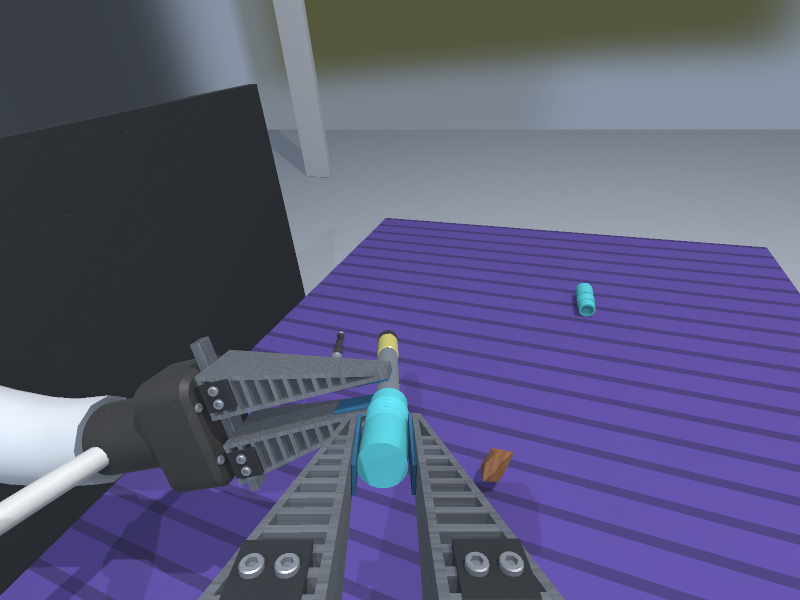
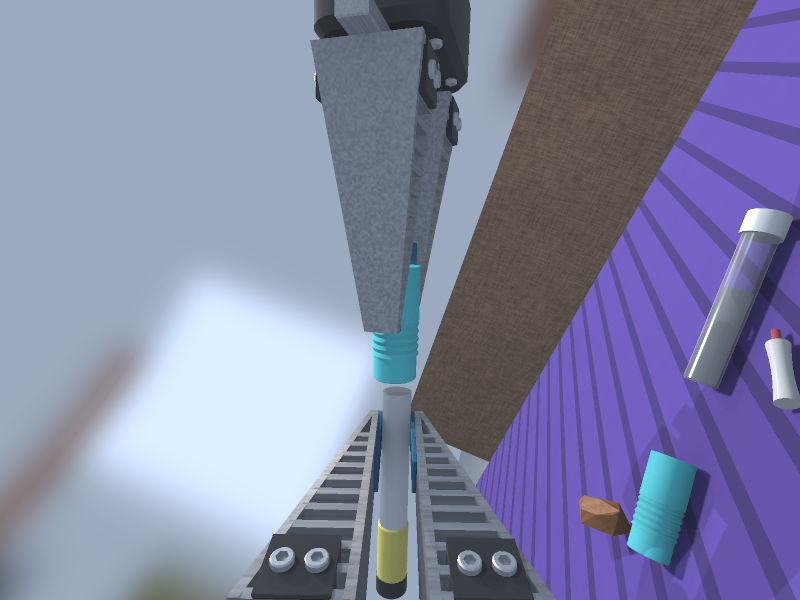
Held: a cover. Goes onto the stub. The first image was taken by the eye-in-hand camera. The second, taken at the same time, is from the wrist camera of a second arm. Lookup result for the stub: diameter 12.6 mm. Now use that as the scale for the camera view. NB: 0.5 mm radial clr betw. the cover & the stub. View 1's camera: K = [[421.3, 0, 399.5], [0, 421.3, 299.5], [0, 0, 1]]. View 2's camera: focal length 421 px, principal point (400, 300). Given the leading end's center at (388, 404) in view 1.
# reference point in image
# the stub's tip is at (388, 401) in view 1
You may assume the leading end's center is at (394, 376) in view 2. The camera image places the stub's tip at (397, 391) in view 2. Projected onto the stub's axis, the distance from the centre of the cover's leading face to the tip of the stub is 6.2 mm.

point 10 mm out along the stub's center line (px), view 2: (397, 368)
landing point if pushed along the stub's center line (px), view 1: (388, 398)
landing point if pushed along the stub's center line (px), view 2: (394, 390)
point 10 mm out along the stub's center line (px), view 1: (388, 410)
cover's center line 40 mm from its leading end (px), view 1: (383, 452)
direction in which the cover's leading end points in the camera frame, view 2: [-0.02, 0.99, 0.16]

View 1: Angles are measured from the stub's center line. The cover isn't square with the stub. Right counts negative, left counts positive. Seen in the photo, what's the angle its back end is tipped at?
3°

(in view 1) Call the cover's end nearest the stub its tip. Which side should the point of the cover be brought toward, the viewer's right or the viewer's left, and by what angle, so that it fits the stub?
The viewer's left, 3°

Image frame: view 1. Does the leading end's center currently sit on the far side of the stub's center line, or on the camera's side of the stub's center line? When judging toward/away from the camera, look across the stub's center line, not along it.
camera's side

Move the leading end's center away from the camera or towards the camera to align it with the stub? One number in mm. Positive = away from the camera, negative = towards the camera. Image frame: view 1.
+1
